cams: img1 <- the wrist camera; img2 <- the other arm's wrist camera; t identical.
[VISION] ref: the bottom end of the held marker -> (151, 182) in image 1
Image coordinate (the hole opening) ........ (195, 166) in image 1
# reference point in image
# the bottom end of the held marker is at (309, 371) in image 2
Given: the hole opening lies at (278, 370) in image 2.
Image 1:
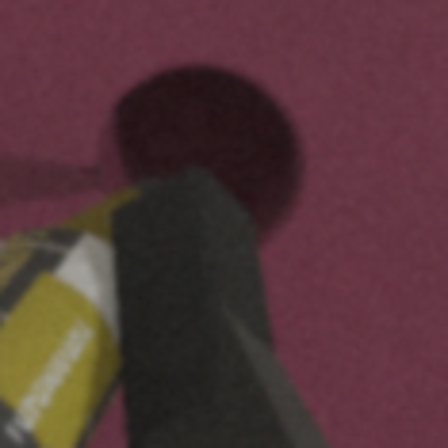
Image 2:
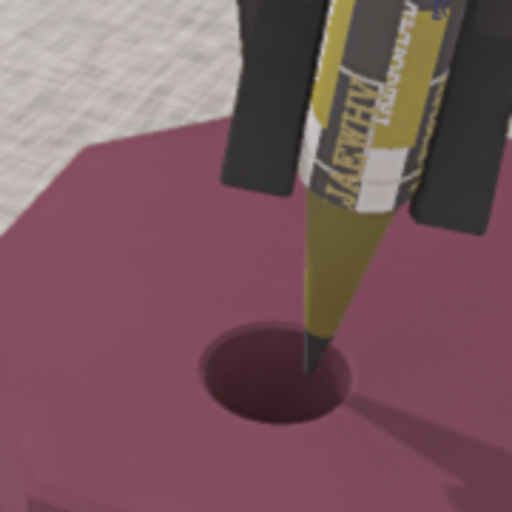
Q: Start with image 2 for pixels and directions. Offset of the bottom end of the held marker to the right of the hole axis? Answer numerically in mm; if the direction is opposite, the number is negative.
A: 4.3

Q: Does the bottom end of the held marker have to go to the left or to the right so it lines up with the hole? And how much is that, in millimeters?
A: Left, 4.3 mm

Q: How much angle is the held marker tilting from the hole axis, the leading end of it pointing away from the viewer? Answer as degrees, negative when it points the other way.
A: 3

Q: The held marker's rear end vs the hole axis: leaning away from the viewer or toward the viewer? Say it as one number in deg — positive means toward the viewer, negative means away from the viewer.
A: 3

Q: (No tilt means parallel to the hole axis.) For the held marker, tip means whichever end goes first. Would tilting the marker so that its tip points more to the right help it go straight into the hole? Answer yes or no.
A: yes

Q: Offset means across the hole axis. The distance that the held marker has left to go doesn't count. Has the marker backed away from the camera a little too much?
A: No

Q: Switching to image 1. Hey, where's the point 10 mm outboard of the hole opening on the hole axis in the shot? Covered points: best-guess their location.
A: (188, 194)

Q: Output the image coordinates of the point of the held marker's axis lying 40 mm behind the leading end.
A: (35, 344)

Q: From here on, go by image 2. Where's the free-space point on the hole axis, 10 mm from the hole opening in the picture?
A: (279, 312)

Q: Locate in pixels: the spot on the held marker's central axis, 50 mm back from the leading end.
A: (384, 59)

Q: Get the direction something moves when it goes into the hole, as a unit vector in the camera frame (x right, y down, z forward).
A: [0.03, 0.84, 0.55]

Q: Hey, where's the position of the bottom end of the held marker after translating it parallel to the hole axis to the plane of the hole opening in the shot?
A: (309, 378)

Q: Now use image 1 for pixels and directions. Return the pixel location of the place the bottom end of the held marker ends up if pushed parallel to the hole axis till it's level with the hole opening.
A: (152, 179)

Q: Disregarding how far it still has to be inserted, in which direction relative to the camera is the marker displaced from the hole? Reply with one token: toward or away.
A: away

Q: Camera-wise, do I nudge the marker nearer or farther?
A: nearer
